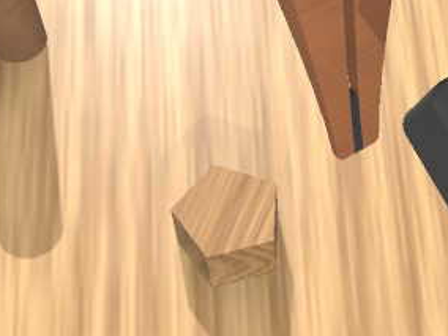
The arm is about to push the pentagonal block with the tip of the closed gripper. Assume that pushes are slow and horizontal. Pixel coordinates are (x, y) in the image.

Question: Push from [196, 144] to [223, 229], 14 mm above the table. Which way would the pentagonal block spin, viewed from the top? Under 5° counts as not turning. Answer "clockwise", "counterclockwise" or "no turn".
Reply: no turn
